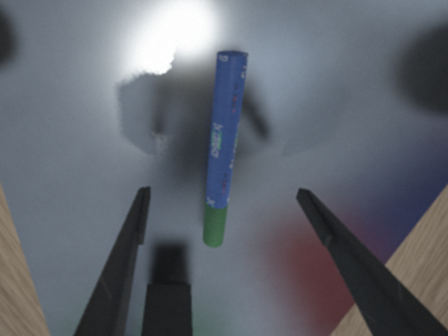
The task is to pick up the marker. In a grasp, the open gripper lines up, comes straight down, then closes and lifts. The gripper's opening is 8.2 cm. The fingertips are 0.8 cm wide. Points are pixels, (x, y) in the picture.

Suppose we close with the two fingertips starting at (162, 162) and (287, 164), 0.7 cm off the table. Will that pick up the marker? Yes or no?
Yes
